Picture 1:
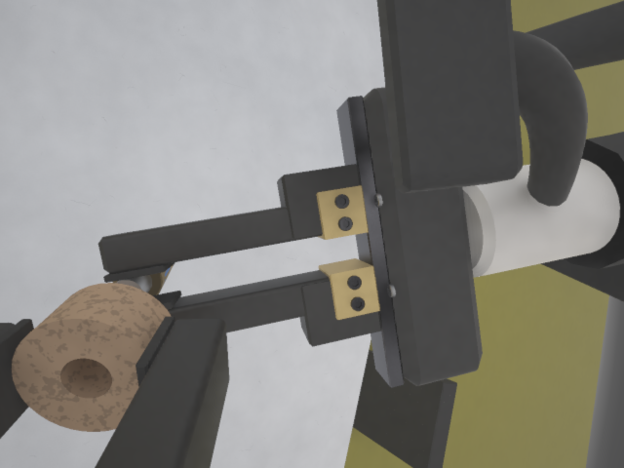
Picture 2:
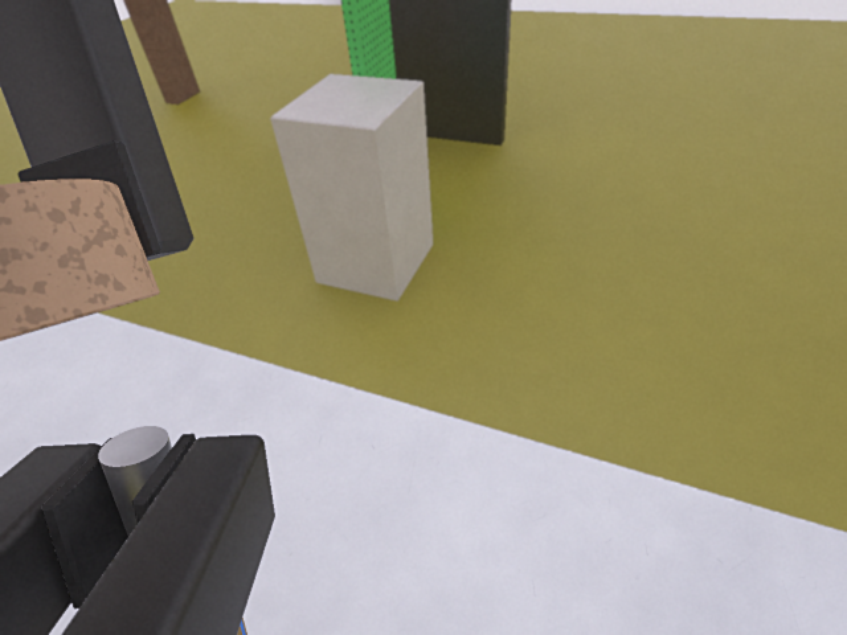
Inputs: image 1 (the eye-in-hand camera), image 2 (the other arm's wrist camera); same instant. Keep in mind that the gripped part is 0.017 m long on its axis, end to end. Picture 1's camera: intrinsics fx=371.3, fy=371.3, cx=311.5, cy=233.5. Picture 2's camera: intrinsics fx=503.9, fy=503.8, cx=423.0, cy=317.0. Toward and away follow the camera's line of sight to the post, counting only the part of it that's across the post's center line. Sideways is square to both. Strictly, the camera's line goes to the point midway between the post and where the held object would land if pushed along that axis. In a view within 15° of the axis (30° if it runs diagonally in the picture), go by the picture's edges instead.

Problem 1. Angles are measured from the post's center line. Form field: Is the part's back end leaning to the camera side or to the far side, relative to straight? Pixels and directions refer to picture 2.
The back end leans 20° to the far side.

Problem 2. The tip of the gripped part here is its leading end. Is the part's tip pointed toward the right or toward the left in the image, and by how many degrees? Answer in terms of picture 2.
Toward the right, 3°

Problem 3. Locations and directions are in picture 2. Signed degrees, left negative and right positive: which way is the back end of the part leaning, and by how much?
-3°

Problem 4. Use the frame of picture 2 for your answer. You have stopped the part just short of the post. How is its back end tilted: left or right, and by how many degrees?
Left, 3°

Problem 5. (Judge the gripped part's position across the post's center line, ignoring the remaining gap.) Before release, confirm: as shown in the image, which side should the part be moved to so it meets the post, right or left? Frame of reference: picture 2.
Right

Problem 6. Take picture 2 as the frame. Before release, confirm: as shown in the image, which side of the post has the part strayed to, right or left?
Left
